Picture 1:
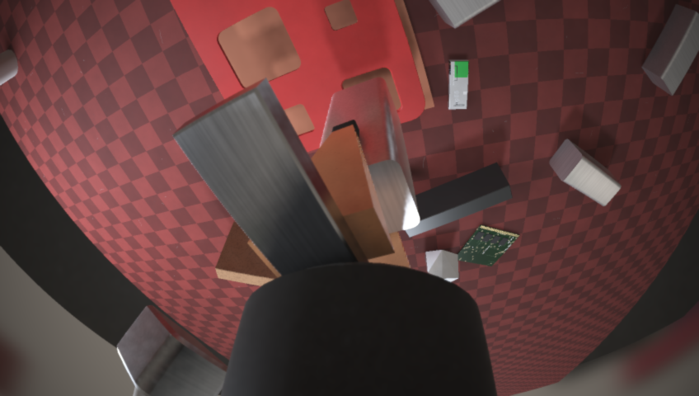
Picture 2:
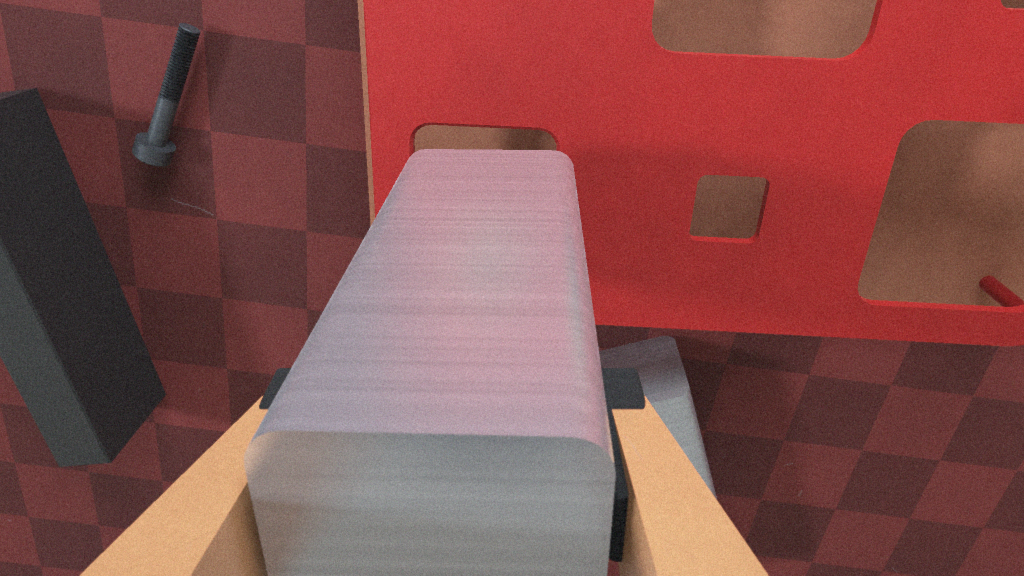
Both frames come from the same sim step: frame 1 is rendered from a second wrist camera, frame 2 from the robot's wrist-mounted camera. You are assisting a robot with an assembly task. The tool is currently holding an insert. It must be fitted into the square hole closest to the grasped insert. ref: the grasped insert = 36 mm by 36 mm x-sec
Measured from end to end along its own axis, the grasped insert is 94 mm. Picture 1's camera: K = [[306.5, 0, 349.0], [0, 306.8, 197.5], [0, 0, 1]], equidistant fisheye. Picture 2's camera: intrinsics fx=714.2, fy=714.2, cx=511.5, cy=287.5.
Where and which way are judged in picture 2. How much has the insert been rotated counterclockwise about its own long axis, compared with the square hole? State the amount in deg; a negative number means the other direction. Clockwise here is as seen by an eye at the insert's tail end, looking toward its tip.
2
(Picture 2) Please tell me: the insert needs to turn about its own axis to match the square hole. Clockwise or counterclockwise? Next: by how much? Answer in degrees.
Clockwise, 2 degrees
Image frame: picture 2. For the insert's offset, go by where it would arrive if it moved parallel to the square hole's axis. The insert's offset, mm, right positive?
3.2 mm
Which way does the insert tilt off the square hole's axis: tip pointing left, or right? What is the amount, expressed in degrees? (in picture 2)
0 degrees
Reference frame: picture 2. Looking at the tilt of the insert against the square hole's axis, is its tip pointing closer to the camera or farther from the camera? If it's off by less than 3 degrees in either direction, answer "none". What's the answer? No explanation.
none
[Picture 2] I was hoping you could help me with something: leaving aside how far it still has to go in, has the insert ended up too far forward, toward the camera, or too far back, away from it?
forward
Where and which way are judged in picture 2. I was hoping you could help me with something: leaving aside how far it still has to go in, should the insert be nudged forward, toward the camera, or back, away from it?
back
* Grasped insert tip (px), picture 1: [366, 108]
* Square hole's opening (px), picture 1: [372, 95]
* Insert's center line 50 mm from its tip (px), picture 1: [366, 148]
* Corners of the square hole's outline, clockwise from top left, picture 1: [340, 81], [388, 66], [403, 110], [357, 123]
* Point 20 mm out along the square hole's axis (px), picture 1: [373, 106]
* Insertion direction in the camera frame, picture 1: [0.04, -0.65, 0.76]
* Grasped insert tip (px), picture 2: [490, 228]
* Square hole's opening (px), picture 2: [483, 197]
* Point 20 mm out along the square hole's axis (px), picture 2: [476, 226]
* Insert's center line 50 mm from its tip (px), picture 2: [471, 347]
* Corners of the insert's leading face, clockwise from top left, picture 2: [404, 148], [574, 150], [568, 301], [415, 298]
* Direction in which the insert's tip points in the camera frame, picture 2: [0.04, -0.45, 0.89]
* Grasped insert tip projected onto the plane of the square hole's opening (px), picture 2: [498, 185]
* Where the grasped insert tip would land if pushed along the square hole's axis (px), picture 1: [366, 92]
